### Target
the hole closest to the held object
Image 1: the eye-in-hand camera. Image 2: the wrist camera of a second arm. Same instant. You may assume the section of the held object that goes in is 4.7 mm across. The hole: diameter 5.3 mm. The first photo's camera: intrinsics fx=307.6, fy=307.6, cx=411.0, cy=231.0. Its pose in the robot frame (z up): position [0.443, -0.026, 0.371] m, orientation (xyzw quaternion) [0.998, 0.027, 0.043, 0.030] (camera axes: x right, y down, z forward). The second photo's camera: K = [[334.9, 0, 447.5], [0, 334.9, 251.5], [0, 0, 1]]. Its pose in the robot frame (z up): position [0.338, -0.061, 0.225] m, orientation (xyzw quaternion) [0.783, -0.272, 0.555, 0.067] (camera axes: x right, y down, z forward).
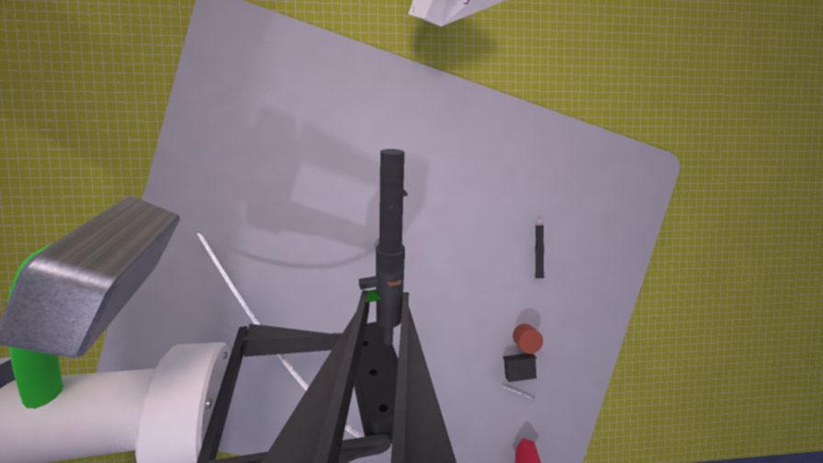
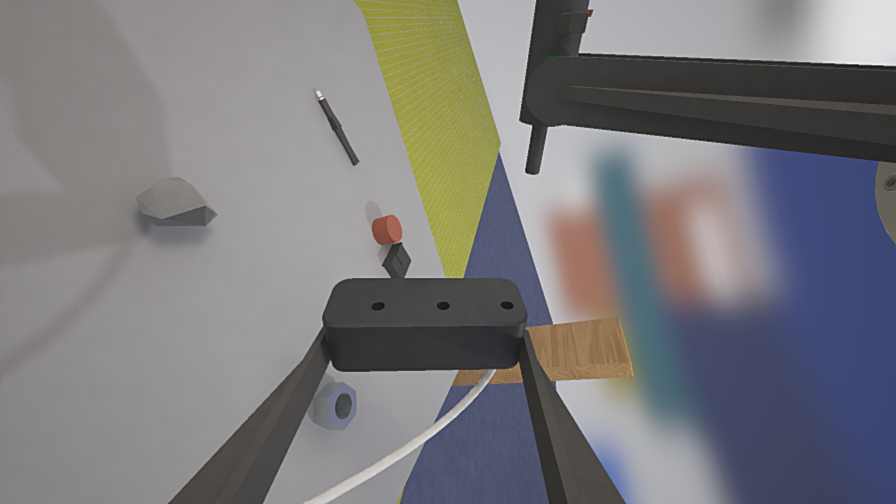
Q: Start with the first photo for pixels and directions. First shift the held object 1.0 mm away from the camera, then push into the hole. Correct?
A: Not yet. Tilt the held object's tail end 2.1° right, pivoting on its tip. Then make that move, and guide it straight in.
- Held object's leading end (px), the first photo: [388, 341]
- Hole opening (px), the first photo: [383, 408]
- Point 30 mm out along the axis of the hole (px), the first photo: [385, 374]
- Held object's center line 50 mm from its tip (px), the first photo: [390, 260]
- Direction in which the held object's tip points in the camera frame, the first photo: [-0.05, 0.89, 0.45]
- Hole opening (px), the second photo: [507, 305]
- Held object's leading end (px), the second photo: [531, 172]
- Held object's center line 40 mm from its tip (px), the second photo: [558, 23]
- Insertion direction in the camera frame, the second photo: [-0.03, 0.85, 0.52]
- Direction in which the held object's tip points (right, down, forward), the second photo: [-0.03, 0.83, 0.55]
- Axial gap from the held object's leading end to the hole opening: 56.0 mm
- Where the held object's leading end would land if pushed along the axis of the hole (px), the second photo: [509, 305]
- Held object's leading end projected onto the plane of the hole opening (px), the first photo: [383, 409]
